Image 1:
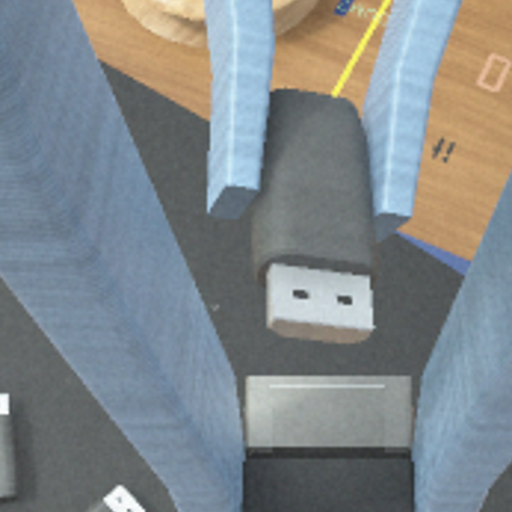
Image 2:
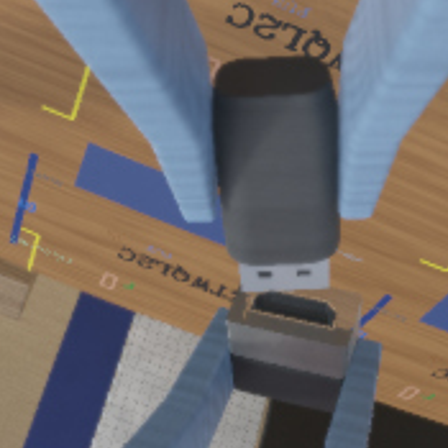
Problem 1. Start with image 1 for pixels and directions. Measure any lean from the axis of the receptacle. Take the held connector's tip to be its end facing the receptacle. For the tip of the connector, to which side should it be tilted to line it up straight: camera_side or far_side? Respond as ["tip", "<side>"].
["tip", "far_side"]
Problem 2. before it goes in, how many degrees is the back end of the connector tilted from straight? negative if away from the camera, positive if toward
-3°
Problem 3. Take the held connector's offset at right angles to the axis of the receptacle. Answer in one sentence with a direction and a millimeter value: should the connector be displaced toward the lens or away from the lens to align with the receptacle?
It should be displaced 1 mm away from the lens.
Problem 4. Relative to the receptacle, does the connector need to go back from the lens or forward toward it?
Back from the lens, 1 mm.
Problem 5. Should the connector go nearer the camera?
No
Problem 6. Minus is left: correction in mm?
1 mm
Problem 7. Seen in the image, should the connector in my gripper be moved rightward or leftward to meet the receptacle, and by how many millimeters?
Rightward, 1 mm
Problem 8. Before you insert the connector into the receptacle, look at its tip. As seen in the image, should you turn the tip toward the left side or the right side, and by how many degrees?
The left side, 3 degrees
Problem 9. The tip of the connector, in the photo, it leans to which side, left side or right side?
right
